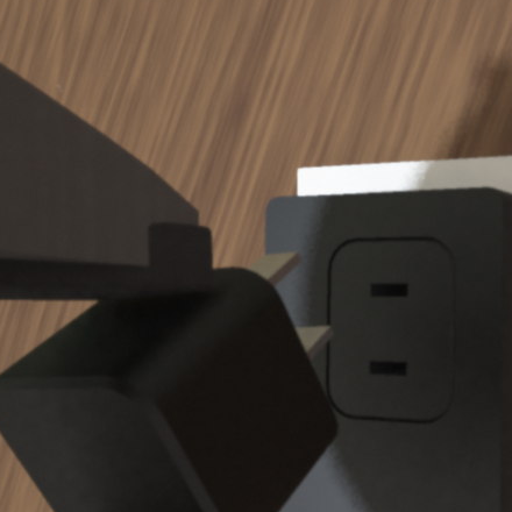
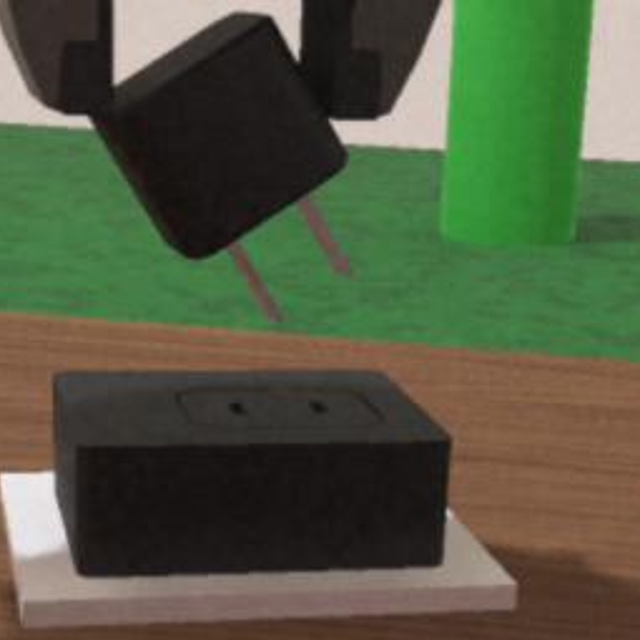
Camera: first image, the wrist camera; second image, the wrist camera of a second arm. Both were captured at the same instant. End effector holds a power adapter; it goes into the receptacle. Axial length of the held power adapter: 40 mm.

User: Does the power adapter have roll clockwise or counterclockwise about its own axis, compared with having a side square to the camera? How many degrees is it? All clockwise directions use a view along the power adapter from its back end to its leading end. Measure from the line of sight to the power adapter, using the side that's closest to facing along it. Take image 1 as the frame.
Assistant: 31.2° clockwise

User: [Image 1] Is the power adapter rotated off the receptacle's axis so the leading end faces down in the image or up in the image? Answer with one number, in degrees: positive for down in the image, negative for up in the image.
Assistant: -32.6

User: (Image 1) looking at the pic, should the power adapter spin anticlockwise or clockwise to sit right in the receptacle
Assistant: clockwise

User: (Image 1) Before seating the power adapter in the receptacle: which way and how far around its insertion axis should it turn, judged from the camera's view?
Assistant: clockwise 3.9°

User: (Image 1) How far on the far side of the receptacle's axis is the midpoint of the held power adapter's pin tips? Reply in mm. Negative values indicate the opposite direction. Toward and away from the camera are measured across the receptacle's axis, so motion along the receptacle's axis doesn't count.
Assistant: 5.1
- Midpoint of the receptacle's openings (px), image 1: [388, 329]
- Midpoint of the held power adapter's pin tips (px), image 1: [300, 293]
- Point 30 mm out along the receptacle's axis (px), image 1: [265, 334]
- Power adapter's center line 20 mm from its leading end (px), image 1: [217, 375]
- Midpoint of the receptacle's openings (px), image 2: [278, 407]
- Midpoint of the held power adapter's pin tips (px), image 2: [310, 296]
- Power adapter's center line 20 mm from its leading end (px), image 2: [244, 182]
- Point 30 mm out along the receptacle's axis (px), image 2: [285, 208]
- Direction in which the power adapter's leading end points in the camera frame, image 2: [0.48, 0.77, 0.42]
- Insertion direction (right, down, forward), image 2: [-0.05, 0.94, 0.35]
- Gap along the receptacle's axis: 16.0 mm
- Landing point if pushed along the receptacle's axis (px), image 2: [306, 399]
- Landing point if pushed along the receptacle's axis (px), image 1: [361, 295]

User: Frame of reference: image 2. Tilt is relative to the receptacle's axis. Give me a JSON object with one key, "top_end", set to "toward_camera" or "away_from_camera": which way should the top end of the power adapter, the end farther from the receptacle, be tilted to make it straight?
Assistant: {"top_end": "away_from_camera"}

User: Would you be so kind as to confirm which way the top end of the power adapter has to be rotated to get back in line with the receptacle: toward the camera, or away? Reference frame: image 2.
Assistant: Away
